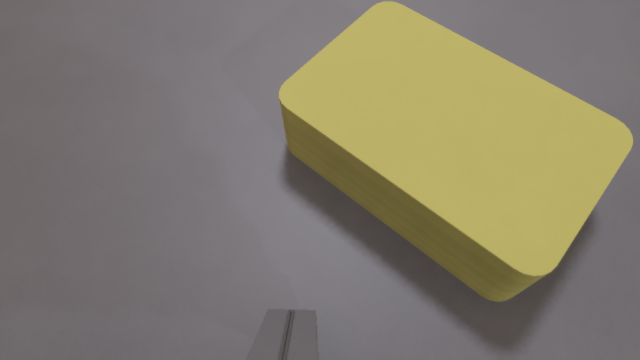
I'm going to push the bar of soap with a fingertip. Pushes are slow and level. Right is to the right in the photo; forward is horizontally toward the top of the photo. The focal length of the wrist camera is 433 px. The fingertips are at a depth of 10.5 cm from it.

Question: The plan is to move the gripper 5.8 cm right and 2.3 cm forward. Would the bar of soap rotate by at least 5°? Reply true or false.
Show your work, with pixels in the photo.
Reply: The push goes from (292, 329) to (512, 237).
In the photo, it goes mostly right.
The center of mass is at (438, 138). Projected to the push's height, it's at (433, 152).
The push's line passes below the center of mass.
Pushing right, below the center of mass, turns it counterclockwise.
Answer: true

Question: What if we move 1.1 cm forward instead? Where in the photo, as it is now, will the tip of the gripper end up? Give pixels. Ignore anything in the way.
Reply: (293, 284)

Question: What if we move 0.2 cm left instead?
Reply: (285, 329)

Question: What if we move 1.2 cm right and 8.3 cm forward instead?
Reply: (334, 69)
